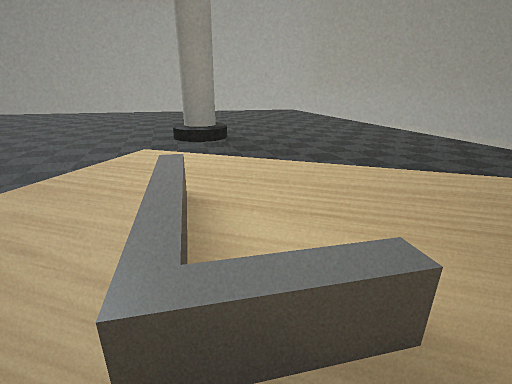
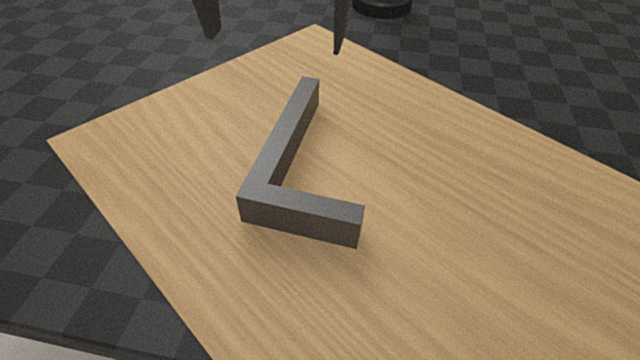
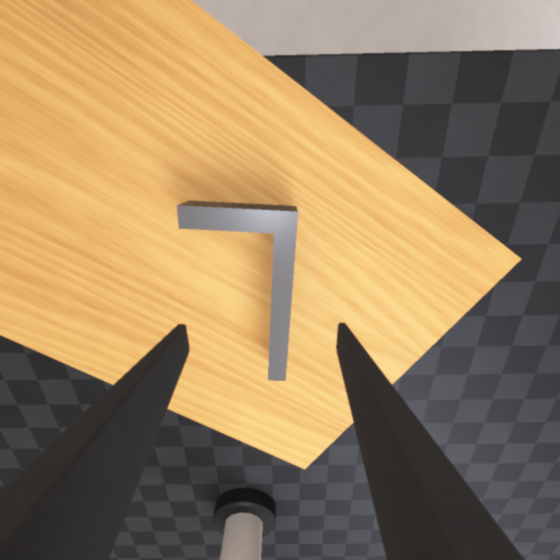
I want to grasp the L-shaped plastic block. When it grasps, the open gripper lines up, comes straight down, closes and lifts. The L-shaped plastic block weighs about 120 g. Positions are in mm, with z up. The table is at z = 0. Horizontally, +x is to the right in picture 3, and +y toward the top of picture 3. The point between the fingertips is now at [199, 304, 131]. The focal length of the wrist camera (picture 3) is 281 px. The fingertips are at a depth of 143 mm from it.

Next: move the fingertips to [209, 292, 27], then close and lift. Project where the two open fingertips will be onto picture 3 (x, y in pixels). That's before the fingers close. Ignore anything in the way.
[237, 280] and [325, 279]

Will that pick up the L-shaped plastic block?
Yes
